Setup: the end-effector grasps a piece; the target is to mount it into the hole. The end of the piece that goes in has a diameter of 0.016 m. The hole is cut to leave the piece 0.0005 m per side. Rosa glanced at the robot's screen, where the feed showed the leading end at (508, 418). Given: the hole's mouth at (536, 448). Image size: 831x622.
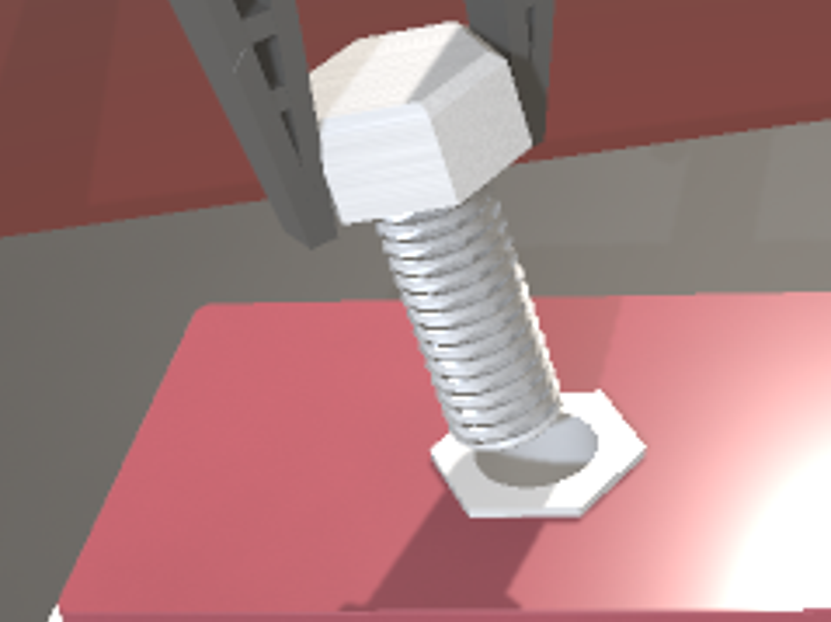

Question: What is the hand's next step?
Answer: Tilt the piece's tail end 8° to the right and 4° nearer to the camera, pivoting on its leading end. Move the piece 3 mm to the right. Then guide it straight in.

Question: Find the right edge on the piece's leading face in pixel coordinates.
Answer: (560, 403)

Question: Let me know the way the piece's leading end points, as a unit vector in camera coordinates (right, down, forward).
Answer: [0.22, 0.79, 0.58]

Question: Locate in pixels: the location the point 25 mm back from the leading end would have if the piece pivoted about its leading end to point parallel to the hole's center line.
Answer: (481, 260)

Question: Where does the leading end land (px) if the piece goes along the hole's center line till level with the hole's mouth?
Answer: (513, 451)
